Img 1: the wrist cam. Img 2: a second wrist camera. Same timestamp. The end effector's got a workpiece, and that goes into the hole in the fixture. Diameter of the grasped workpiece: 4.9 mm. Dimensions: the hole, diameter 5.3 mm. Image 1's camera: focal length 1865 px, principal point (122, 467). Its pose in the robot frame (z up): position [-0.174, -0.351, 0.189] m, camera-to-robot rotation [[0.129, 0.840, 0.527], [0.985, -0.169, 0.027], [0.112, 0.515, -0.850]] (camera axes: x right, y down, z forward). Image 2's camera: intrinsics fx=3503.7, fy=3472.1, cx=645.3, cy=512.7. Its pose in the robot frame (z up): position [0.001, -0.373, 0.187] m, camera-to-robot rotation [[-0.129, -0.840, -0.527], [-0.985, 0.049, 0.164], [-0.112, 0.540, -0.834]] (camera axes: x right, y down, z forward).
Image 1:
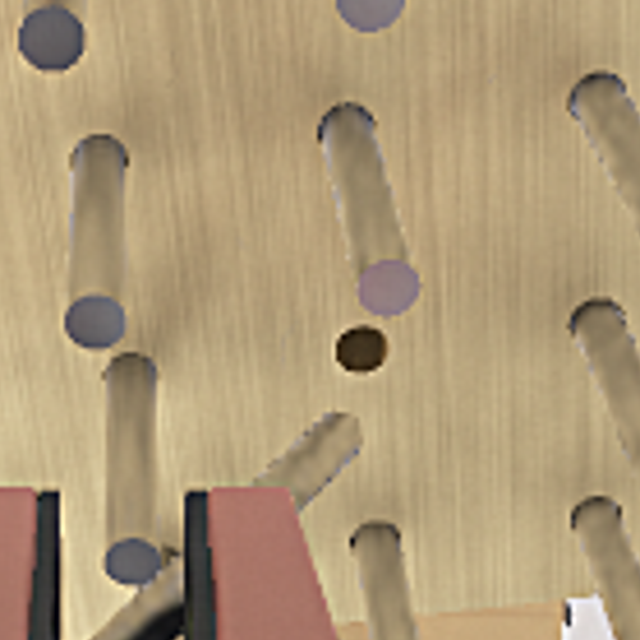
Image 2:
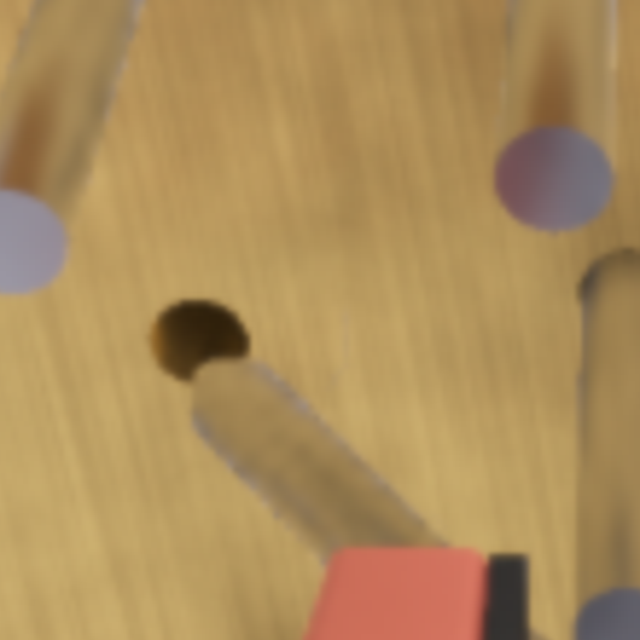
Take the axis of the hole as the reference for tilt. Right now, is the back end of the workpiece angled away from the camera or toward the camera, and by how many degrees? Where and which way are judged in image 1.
Toward the camera, 10 degrees

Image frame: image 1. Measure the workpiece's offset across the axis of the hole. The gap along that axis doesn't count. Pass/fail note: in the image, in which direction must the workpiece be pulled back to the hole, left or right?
Right

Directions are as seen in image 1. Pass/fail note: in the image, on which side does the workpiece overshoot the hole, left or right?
Left

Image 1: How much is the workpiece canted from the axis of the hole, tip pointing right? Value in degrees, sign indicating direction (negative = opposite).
+30

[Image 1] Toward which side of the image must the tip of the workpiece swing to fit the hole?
Left

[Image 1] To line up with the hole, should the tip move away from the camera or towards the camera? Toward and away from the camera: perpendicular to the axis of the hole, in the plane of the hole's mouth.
Towards

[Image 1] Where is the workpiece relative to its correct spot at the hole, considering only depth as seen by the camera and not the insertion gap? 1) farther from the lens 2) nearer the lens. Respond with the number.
1
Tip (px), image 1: (352, 422)
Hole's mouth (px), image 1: (362, 349)
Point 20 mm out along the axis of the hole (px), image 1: (386, 458)
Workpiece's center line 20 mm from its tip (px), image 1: (253, 520)
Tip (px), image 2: (210, 377)
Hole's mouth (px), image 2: (199, 342)
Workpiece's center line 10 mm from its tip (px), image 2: (299, 468)
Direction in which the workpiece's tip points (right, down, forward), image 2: [-0.52, -0.47, 0.72]
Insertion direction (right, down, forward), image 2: [0.00, -0.53, 0.85]
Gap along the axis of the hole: 8.8 mm
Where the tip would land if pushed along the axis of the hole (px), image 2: (227, 293)
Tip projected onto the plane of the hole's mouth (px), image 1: (343, 376)
